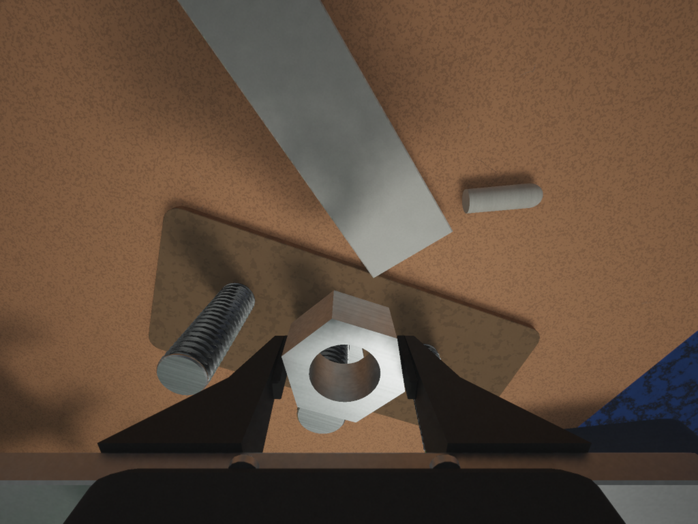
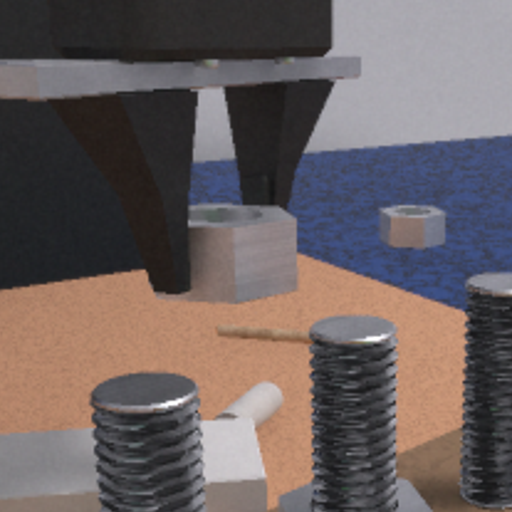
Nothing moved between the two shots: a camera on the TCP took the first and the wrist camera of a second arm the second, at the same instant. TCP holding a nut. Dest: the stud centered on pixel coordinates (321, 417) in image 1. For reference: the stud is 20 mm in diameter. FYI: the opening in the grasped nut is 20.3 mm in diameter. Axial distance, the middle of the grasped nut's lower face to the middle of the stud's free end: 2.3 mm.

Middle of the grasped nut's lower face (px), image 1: (344, 338)
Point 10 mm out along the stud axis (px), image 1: (318, 440)
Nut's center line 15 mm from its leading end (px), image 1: (344, 369)
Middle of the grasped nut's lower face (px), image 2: (222, 286)
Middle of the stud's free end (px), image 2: (353, 326)
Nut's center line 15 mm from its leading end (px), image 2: (219, 223)
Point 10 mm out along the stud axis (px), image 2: (353, 281)
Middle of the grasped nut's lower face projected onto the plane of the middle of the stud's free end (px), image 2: (222, 296)
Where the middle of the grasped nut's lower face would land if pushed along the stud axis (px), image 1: (344, 334)
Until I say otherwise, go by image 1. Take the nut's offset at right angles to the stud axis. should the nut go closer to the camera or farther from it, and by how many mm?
farther from the camera, 39 mm
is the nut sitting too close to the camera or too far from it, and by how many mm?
too close to the camera, 39 mm
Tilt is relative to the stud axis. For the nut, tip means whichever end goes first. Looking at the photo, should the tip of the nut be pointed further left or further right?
It should be pointed further right.
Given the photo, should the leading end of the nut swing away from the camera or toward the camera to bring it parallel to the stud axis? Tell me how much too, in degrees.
Toward, 1.3 degrees
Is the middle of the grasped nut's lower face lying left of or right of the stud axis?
Right
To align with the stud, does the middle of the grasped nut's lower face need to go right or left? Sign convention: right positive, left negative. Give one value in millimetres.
-6
